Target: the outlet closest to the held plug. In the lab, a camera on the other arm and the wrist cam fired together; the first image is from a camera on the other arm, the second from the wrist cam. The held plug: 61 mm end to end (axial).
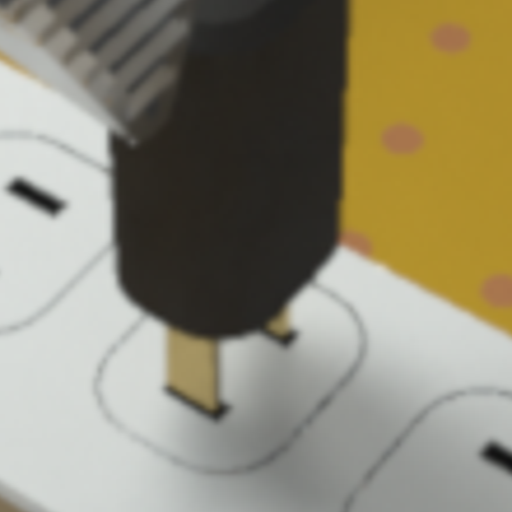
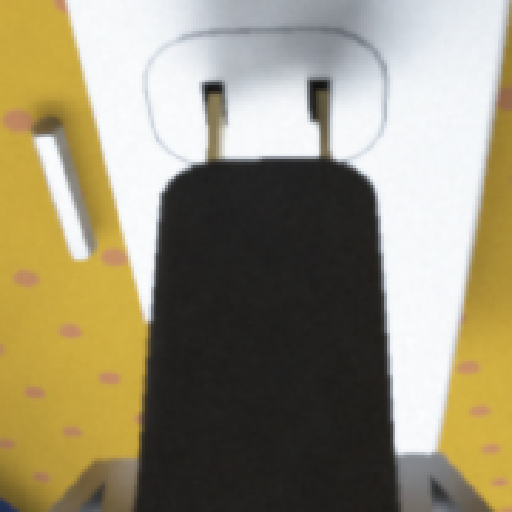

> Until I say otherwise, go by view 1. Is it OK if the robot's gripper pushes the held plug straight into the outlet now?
Yes. It's lined up and straight, so push it straight in.
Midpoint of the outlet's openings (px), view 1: (231, 361)
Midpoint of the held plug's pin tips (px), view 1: (229, 357)
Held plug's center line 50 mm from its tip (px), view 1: (227, 26)
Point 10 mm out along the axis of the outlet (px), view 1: (231, 302)
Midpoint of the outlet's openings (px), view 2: (266, 102)
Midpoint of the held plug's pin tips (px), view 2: (270, 109)
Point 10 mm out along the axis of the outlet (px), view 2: (266, 160)
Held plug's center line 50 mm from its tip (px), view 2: (268, 476)
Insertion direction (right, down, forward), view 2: [0.01, -0.90, 0.43]
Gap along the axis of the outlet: 1.2 mm
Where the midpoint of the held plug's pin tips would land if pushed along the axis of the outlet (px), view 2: (270, 102)
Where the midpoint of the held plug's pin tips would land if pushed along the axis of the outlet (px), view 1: (229, 363)
